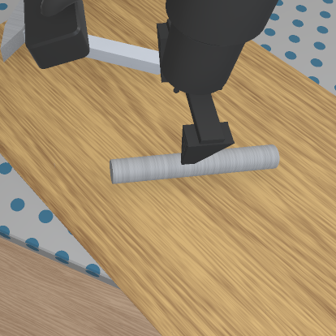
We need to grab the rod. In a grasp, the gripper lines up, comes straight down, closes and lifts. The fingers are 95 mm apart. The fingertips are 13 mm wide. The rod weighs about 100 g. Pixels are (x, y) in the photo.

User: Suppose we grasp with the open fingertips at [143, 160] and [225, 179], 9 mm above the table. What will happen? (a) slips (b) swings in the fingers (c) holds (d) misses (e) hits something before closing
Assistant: e
